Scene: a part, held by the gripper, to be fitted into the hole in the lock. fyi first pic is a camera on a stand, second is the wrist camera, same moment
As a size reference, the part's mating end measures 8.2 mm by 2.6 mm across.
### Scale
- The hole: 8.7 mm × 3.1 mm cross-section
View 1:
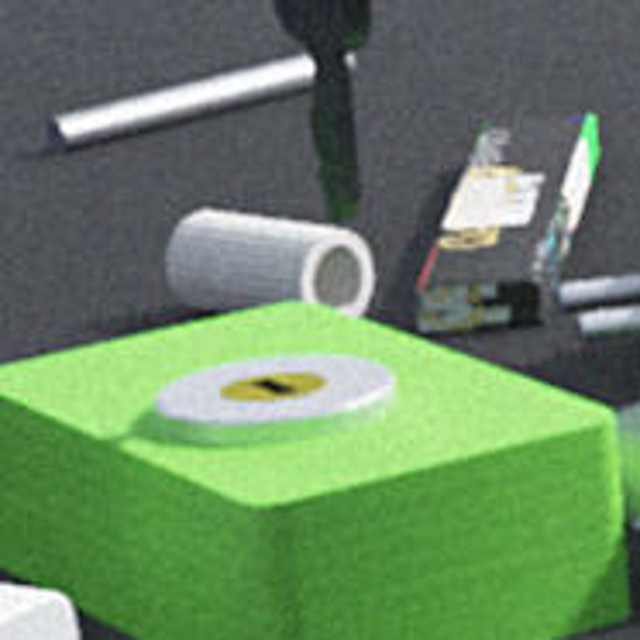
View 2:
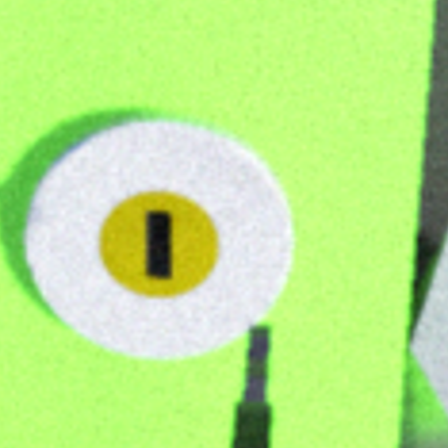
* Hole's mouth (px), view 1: (273, 387)
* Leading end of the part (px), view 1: (340, 218)
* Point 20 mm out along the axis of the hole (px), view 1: (256, 233)
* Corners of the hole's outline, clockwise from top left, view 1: (247, 383), (268, 378), (300, 391), (278, 396)
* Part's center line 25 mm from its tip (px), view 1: (322, 25)
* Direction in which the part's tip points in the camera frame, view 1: [0.07, 0.91, 0.42]
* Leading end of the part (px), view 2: (259, 333)
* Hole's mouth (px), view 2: (159, 245)
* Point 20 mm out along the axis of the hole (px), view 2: (145, 331)
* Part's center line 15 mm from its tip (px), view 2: (253, 418)
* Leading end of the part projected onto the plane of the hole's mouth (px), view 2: (263, 249)
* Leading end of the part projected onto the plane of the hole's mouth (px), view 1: (356, 367)
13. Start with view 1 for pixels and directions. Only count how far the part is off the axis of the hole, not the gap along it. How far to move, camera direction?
5.3 mm toward the camera.
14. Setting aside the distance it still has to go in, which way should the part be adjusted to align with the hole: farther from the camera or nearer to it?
Nearer
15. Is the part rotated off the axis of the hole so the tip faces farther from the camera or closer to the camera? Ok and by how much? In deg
Farther, 4°
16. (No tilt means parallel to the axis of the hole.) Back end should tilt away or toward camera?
away
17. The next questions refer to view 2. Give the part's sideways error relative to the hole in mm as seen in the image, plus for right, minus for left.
+12.0 mm
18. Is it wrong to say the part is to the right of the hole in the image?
No
